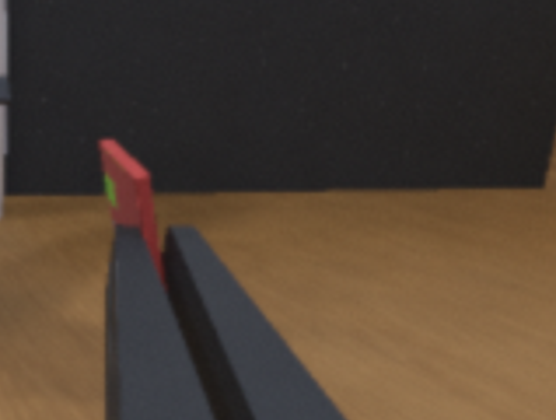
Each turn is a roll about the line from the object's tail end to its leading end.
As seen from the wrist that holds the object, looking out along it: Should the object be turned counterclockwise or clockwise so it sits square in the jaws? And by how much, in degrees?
14° clockwise
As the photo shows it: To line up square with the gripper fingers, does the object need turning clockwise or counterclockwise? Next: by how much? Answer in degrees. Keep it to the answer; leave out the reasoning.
14° clockwise
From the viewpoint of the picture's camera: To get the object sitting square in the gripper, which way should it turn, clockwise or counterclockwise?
Clockwise
